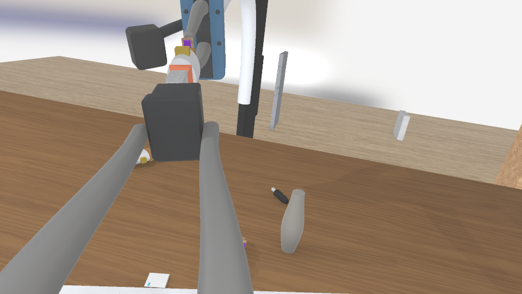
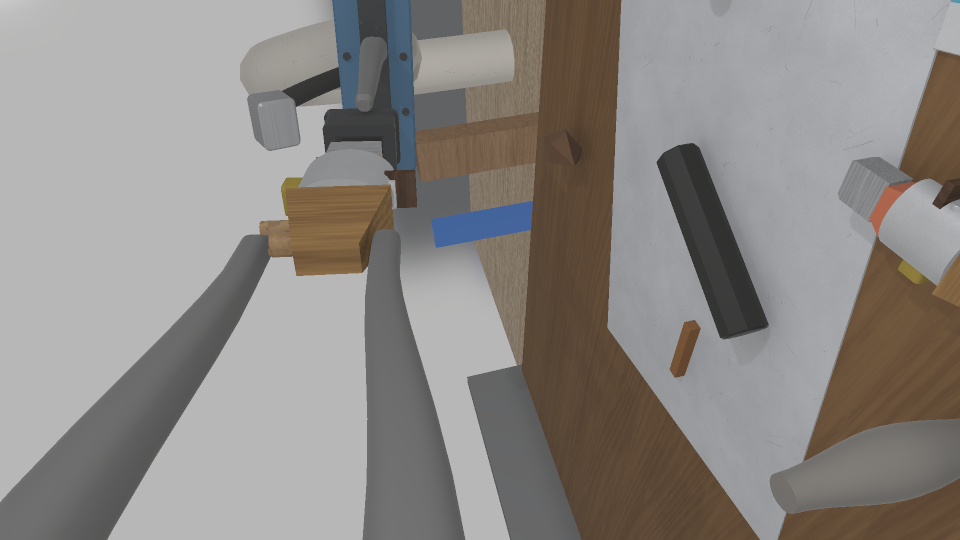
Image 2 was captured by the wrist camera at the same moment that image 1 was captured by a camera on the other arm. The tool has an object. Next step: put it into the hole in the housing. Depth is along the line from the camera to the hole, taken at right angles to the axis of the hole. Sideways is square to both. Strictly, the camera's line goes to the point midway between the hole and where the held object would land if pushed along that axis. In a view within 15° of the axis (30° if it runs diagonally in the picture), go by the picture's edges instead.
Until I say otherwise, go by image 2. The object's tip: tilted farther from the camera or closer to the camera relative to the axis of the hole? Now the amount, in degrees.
Closer, 1°
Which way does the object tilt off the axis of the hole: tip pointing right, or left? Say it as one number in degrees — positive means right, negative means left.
1
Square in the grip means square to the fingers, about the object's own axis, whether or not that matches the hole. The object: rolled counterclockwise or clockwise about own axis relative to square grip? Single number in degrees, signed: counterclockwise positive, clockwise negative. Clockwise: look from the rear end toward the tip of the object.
0
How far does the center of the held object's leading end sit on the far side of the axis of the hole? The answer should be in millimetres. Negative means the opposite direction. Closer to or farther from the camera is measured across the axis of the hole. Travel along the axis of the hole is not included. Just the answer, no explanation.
-7.3
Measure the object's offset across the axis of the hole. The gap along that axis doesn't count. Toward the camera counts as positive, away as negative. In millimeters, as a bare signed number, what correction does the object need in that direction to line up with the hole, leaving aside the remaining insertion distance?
-7.3
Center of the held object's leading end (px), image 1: x=175, y=94
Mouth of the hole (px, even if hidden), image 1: x=181, y=110
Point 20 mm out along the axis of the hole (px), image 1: x=186, y=96
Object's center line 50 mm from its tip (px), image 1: x=186, y=69
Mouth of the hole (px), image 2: x=360, y=150
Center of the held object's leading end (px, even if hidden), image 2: x=358, y=153
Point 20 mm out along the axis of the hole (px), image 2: x=357, y=166
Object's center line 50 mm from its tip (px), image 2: x=342, y=206
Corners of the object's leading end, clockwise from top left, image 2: x=335, y=141, x=378, y=140, x=380, y=164, x=338, y=165
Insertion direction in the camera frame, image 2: [-0.13, -0.48, 0.87]
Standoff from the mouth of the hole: 27.3 mm
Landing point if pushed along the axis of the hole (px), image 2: x=362, y=133
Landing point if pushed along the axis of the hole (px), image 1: x=167, y=113
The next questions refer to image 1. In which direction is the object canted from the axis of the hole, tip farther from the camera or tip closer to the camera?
Farther
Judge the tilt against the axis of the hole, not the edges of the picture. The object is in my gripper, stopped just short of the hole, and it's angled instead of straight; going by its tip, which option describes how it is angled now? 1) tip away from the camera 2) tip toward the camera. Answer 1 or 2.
1
